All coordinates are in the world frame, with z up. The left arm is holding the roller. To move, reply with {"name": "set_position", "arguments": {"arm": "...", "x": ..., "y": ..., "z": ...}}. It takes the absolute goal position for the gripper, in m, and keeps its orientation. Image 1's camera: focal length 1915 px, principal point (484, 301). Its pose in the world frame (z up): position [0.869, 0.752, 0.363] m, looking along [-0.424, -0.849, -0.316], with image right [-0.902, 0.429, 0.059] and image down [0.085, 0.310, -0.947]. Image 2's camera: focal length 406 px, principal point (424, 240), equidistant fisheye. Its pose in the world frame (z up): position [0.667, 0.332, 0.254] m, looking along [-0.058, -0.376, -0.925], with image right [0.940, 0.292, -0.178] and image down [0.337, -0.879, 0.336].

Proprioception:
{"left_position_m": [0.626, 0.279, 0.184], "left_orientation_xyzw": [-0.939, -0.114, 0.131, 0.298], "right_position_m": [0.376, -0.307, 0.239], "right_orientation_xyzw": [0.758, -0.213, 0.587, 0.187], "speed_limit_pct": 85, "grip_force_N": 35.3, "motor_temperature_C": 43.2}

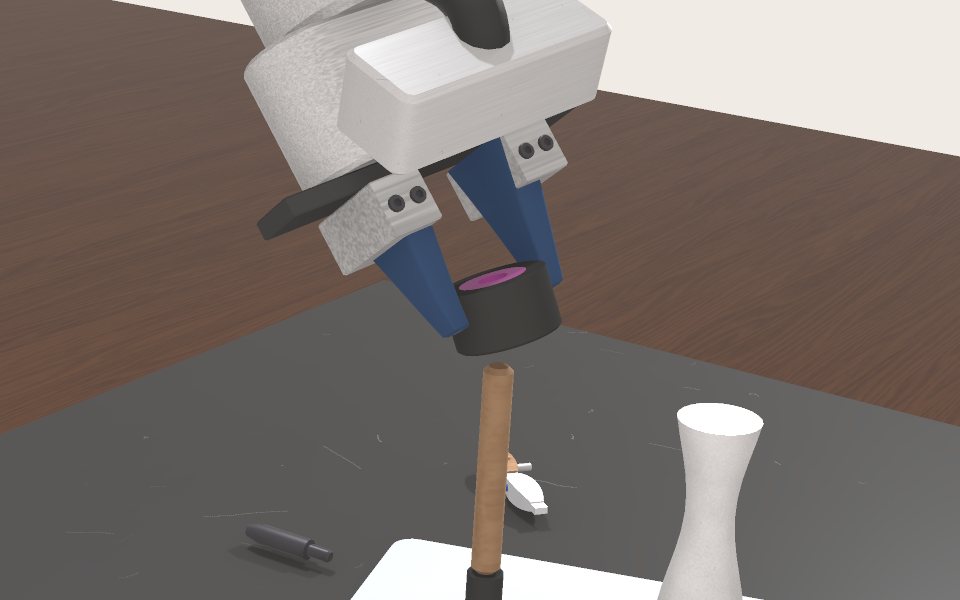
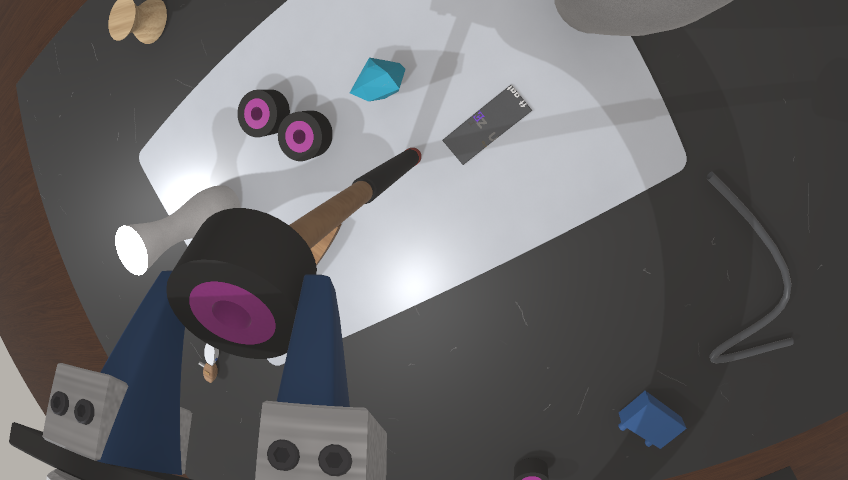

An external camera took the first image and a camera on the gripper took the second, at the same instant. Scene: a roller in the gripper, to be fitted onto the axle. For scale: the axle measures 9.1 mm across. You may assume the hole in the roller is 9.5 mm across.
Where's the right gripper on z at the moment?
0.239
